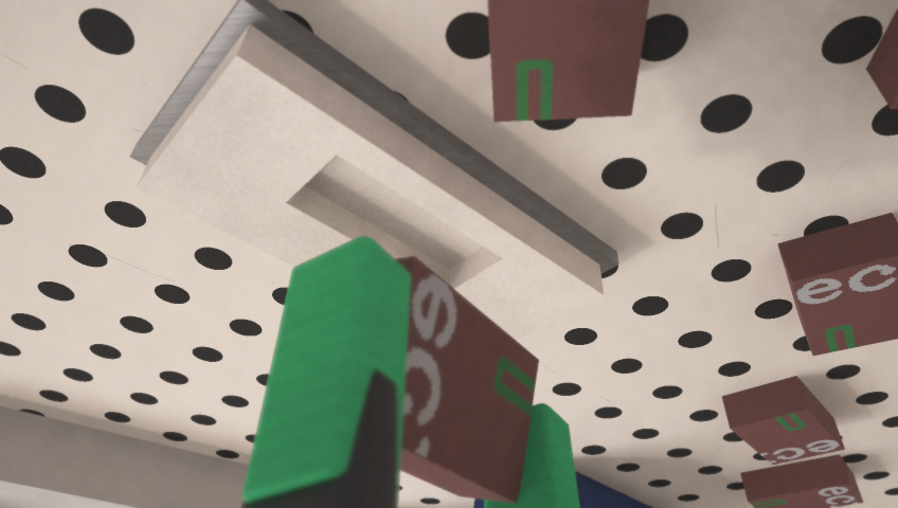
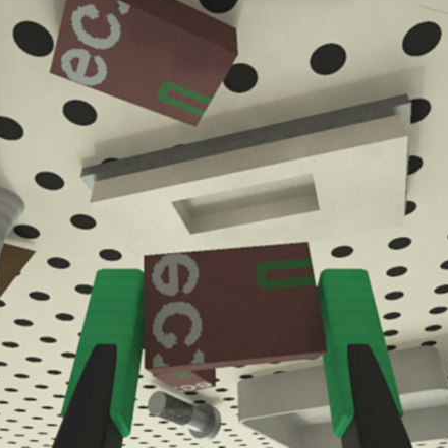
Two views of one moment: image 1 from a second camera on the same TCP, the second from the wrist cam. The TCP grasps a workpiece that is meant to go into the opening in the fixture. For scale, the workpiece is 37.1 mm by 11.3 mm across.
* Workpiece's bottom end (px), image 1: (455, 315)
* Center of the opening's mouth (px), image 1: (398, 231)
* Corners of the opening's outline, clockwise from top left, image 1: (285, 202), (336, 154), (503, 258), (448, 292)
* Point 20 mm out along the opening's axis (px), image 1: (389, 311)
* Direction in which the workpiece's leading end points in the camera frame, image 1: [0.20, -0.86, 0.48]
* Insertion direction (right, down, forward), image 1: [0.04, -0.77, 0.64]
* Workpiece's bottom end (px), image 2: (226, 256)
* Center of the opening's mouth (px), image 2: (246, 206)
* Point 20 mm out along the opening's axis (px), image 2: (250, 260)
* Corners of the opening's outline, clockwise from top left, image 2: (170, 201), (312, 173), (319, 210), (190, 234)
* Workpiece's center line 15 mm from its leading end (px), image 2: (232, 320)
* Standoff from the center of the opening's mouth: 31.2 mm
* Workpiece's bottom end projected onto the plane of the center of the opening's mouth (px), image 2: (224, 162)
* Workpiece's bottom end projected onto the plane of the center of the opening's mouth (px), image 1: (460, 178)

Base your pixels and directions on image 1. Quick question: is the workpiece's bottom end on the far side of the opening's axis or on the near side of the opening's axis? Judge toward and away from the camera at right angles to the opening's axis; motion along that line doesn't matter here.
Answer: Near side

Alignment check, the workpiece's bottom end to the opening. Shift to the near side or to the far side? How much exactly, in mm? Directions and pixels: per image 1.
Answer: Far side, 17.2 mm

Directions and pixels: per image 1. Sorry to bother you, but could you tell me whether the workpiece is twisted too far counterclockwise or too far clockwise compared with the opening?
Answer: Clockwise

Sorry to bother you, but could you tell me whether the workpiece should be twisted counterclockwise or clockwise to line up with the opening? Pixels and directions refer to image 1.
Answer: Counterclockwise

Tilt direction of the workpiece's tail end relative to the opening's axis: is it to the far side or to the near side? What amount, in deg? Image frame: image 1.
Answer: Far side, 11 deg

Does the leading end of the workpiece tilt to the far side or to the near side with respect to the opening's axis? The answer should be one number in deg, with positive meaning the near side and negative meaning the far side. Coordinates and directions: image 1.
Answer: 11

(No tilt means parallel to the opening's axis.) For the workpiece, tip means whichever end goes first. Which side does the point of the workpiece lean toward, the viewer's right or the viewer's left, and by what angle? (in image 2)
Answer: The viewer's left, 3°

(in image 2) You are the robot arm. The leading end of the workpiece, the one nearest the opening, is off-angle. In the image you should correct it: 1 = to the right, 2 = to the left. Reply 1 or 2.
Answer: 1
